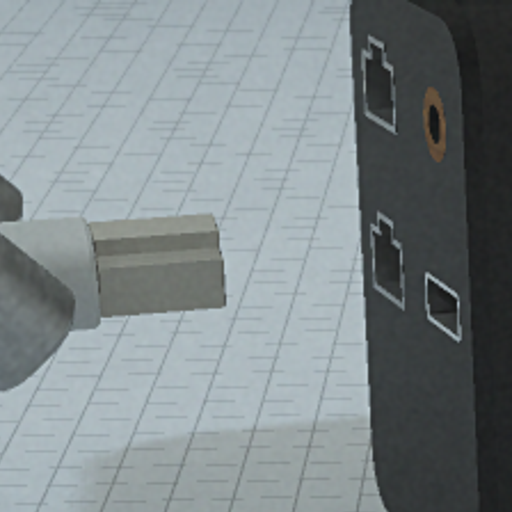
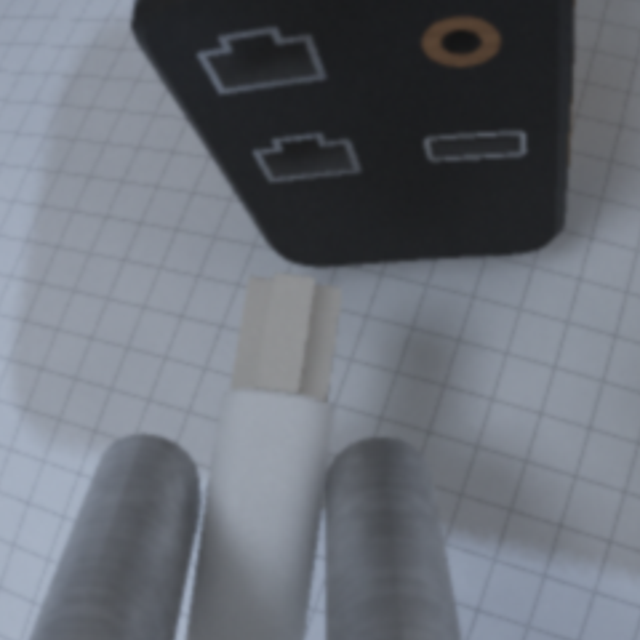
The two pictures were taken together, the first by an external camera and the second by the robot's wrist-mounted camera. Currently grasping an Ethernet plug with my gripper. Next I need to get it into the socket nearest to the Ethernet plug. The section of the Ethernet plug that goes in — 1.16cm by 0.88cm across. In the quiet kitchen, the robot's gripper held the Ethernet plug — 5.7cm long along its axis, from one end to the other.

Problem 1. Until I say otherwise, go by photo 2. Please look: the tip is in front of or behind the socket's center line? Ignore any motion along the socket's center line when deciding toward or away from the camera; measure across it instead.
in front
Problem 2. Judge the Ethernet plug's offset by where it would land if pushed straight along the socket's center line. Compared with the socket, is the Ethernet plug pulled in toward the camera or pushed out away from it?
Pulled in
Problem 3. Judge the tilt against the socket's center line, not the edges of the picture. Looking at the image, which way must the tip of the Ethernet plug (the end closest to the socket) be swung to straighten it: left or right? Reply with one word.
left
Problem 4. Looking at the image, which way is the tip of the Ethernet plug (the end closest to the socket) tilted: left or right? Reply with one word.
right
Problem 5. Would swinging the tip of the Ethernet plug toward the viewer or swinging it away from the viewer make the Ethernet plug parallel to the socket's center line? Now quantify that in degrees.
away, 3 deg
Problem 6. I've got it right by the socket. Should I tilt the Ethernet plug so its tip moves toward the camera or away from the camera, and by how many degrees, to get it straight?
Tip away from the camera, 3°
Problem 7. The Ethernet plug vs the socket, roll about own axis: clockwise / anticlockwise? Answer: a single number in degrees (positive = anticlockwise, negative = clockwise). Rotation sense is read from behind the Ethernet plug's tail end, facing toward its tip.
-13
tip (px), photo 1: [218, 262]
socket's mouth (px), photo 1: [387, 266]
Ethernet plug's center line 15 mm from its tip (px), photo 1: [93, 272]
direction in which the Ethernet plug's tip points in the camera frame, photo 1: [0.94, -0.12, 0.32]
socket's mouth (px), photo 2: [307, 161]
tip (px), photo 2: [296, 290]
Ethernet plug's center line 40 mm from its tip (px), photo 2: [249, 606]
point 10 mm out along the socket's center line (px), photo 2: [306, 223]
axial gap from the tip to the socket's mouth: 21.0 mm
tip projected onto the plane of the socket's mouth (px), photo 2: [300, 153]
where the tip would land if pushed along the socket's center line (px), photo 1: [385, 247]
